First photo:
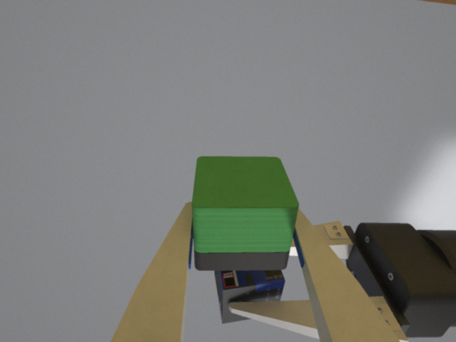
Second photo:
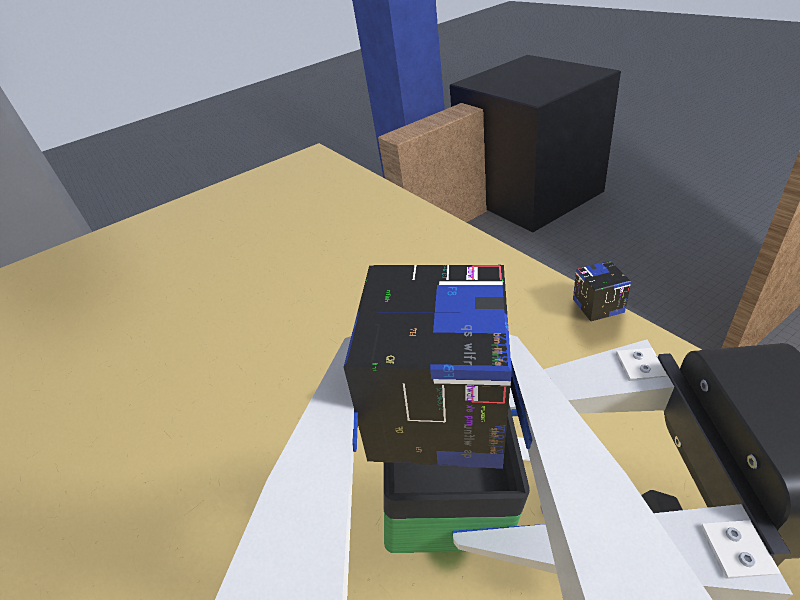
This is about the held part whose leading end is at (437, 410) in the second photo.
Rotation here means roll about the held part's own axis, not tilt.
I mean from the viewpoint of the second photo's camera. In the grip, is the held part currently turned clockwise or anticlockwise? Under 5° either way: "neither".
clockwise

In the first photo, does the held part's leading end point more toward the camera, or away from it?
toward
